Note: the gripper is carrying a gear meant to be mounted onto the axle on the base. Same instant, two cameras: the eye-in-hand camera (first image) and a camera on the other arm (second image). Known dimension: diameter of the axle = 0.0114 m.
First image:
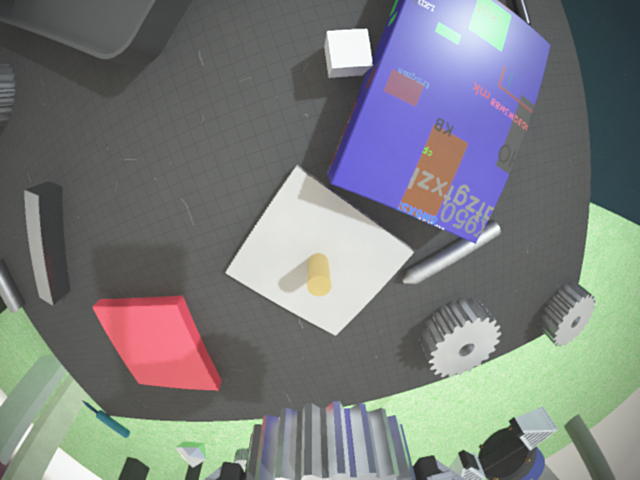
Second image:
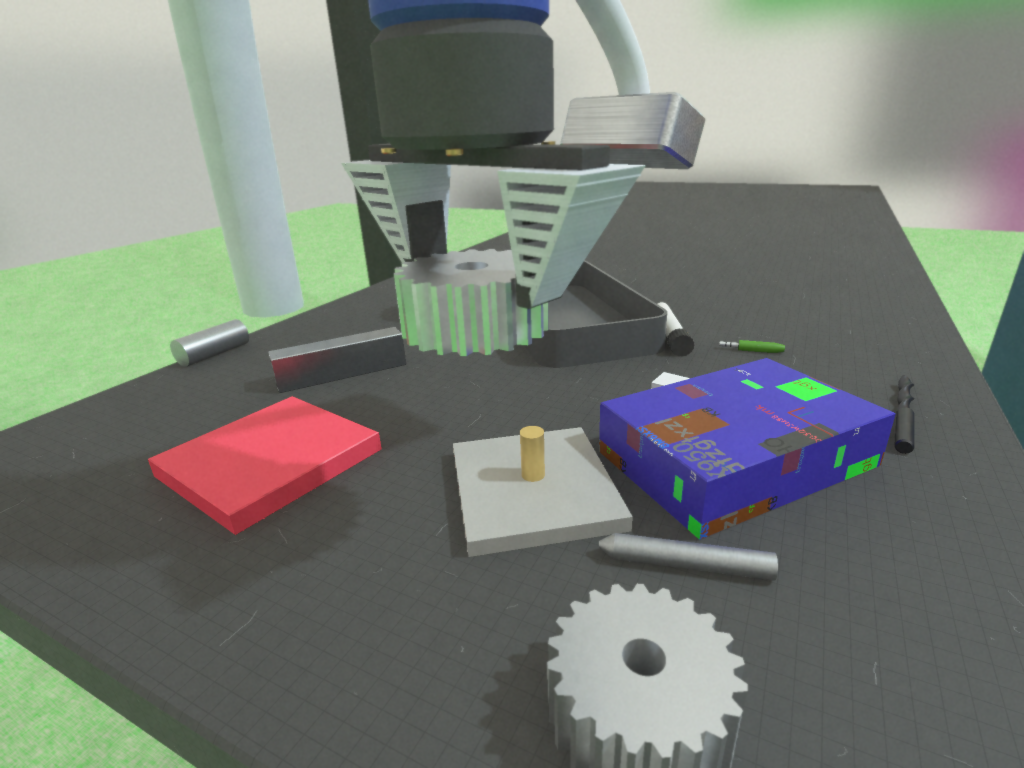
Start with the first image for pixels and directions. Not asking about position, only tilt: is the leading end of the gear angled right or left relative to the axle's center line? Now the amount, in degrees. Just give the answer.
0.0°
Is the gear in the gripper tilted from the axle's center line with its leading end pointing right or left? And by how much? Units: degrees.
0.0°
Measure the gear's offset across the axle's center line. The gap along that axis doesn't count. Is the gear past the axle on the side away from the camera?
Yes
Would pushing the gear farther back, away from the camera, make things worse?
Yes
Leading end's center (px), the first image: (327, 441)
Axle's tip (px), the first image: (319, 286)
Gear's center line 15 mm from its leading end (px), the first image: (328, 476)
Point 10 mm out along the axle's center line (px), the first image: (319, 298)
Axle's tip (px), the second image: (531, 432)
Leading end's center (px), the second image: (475, 327)
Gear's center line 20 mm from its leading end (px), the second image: (472, 276)
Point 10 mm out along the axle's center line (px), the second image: (531, 413)
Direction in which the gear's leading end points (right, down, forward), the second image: [0.03, 0.90, 0.42]
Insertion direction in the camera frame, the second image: [0.03, 0.90, 0.42]
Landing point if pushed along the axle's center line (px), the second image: (485, 461)
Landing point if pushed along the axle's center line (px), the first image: (322, 336)
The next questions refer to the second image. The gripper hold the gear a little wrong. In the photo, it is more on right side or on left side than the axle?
Left side
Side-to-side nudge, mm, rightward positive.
21 mm
